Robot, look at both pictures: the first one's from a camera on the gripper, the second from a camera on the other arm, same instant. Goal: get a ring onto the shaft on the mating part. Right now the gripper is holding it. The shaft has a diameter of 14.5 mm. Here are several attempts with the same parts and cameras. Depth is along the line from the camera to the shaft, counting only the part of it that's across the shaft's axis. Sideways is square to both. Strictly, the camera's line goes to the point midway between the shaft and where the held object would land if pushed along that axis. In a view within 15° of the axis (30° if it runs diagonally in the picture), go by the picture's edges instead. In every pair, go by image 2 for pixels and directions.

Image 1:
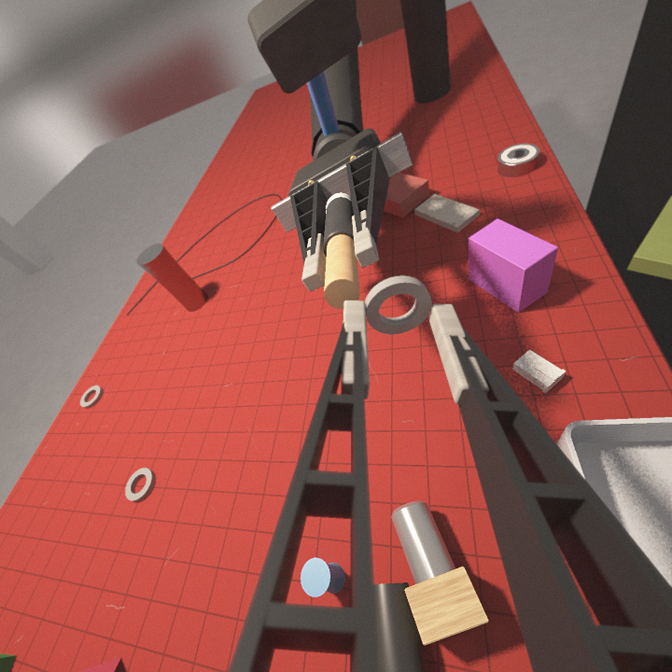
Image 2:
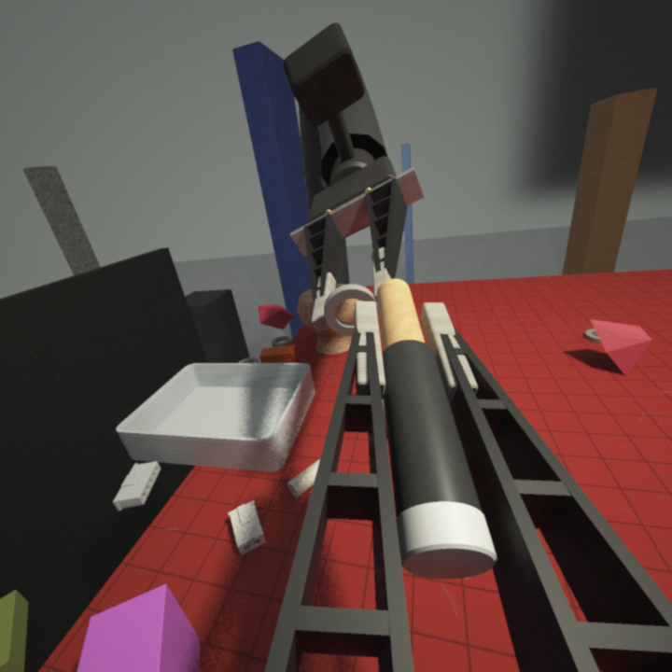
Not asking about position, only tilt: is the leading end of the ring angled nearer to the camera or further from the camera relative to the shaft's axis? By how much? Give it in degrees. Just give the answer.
5° nearer
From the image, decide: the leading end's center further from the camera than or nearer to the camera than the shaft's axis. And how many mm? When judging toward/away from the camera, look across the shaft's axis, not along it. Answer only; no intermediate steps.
9 mm further
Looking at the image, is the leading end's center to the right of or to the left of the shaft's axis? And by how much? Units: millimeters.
20 mm left
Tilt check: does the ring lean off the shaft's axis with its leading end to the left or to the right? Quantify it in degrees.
5° right
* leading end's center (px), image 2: (351, 313)
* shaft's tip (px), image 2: (393, 293)
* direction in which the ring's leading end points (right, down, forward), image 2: [0.02, 0.55, -0.84]

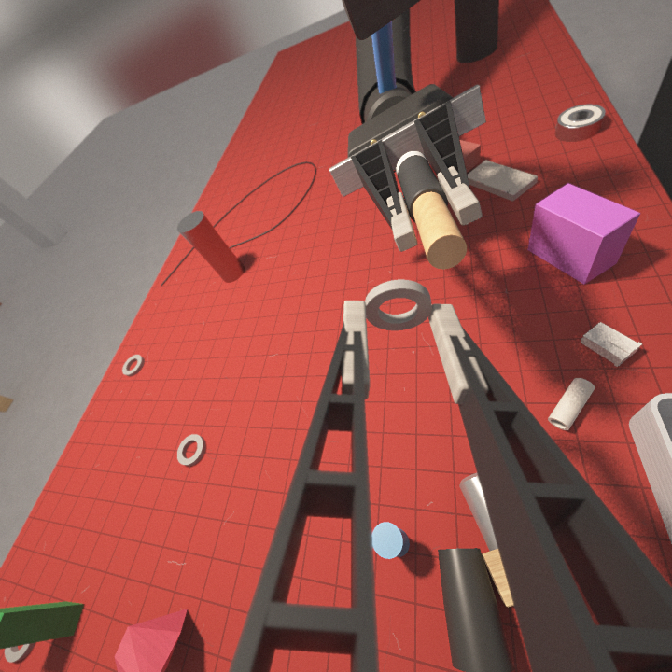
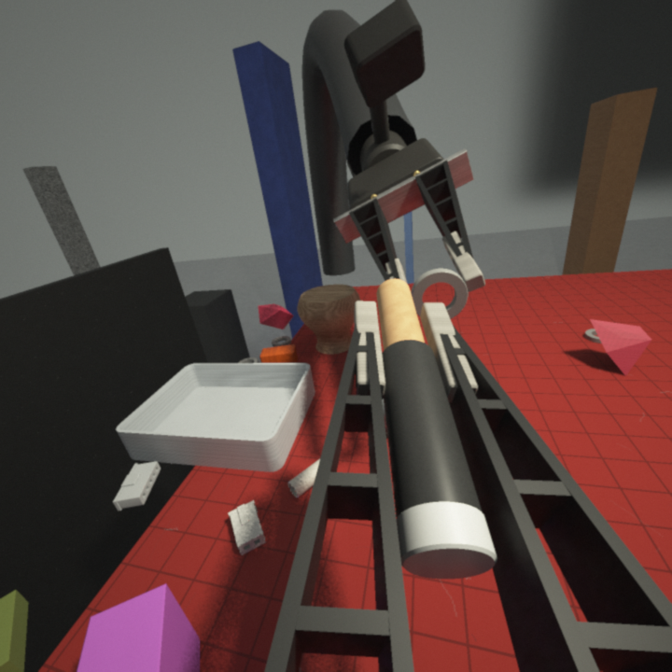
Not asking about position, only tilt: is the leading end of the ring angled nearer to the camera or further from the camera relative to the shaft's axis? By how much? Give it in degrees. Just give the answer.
11° nearer
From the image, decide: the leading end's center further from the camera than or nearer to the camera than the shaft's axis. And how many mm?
16 mm further
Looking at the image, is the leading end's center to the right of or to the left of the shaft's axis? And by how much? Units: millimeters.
19 mm right
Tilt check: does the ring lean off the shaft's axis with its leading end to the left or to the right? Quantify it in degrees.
1° left
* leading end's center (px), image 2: (439, 298)
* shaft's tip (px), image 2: (393, 293)
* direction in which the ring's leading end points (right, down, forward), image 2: [-0.14, 0.48, -0.87]

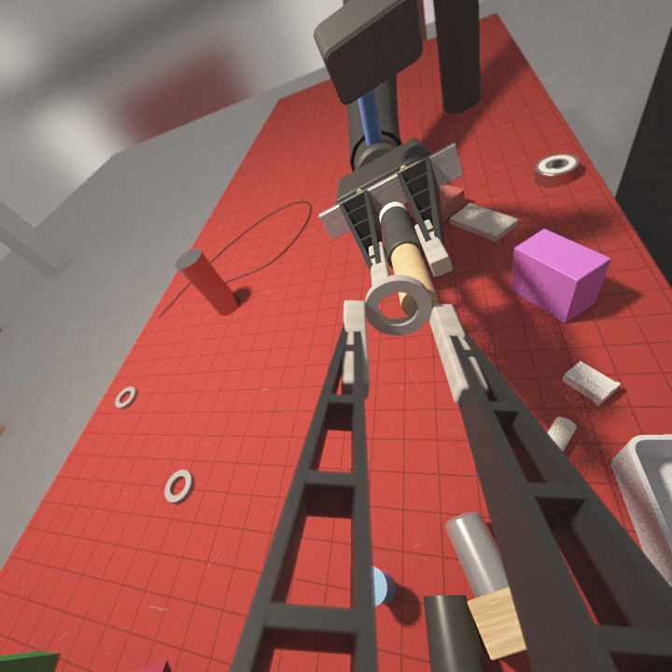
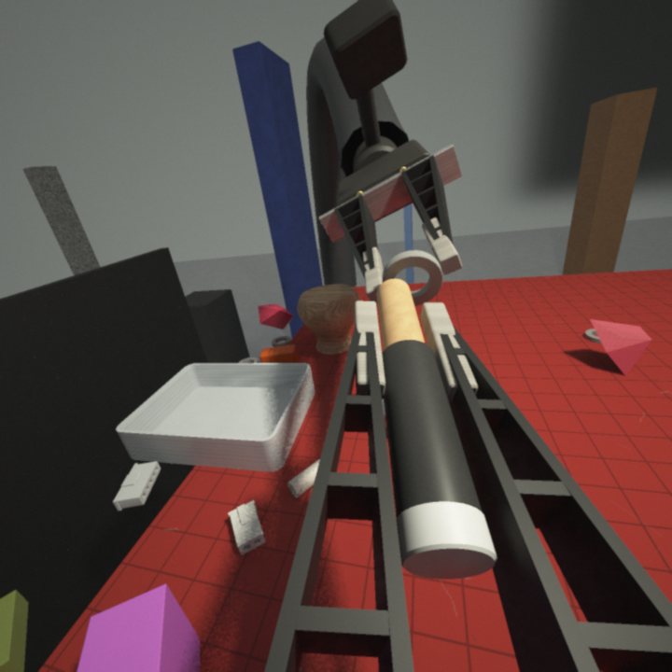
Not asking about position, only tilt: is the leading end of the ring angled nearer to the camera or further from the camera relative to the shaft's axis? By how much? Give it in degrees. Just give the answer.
1° further
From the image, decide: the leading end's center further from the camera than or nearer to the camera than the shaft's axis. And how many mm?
2 mm nearer
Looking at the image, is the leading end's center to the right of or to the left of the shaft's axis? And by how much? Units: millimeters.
9 mm right
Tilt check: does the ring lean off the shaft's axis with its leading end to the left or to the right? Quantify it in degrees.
5° left
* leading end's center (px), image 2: (412, 282)
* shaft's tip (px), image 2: (393, 293)
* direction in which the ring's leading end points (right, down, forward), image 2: [-0.11, 0.66, -0.74]
